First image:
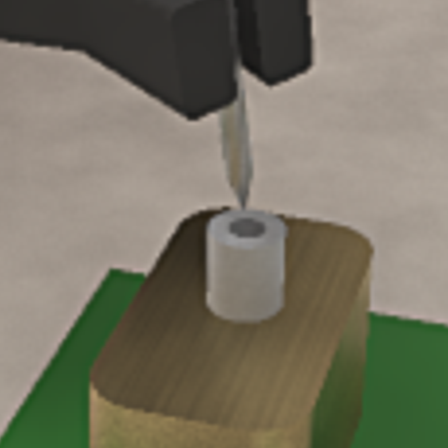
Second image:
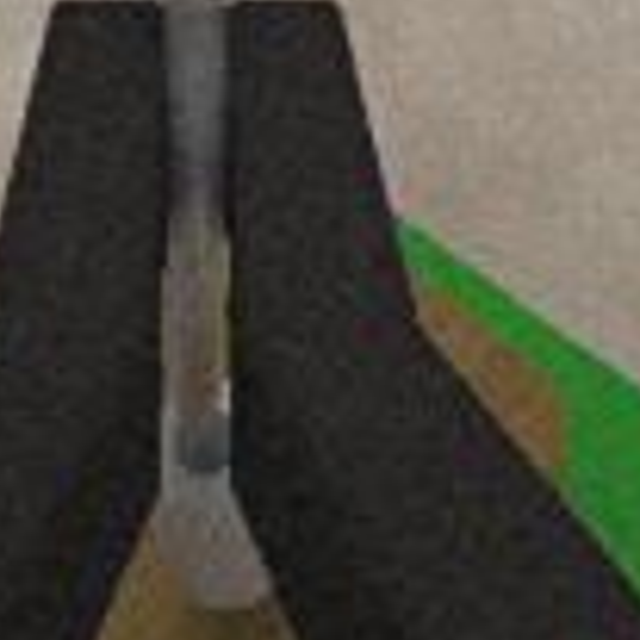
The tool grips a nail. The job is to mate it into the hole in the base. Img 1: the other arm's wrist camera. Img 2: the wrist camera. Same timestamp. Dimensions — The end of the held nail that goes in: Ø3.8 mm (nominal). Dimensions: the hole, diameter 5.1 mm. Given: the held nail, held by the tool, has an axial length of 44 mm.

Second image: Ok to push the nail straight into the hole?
No. Tilt the nail's tail end 9 degrees to the left, pivoting on its tip. Shift the nail 1 mm to the right and 1 mm further from the camera. Then guide it straight in.
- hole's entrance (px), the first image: [247, 228]
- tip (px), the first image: [243, 207]
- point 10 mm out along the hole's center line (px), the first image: [249, 161]
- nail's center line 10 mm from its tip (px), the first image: [235, 144]
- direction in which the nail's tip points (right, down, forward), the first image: [0.08, 0.85, 0.53]
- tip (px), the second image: [196, 441]
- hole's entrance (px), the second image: [206, 441]
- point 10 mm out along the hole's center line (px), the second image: [184, 348]
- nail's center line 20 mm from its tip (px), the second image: [196, 238]
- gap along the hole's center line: 2 mm
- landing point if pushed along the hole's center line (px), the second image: [200, 462]
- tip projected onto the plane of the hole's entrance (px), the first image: [243, 222]
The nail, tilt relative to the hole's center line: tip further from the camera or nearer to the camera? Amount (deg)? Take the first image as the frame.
5 degrees further
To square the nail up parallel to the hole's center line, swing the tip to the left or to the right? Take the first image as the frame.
left
